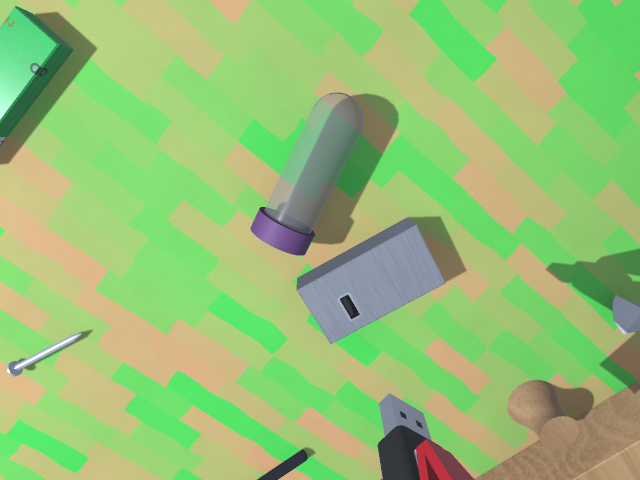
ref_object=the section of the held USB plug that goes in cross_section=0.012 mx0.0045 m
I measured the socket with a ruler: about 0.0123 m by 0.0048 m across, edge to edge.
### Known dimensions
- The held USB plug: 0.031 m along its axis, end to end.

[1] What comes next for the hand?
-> Swing the held USB plug's tail end 5 degrees right and 6 degrees to the near side, pivoting on its tip. Roll it 25 degrees clockwise, as seen from its tail end. Shift the held USB plug 5.7 mm left and 8.1 mm to the far side. Then push it straight in.
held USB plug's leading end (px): (401, 407)
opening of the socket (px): (349, 306)
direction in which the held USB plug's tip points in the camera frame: [0.00, -0.38, 0.93]
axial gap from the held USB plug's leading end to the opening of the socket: 85.4 mm
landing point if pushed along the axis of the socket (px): (356, 288)
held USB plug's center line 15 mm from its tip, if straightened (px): (417, 451)
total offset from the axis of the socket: 9.9 mm
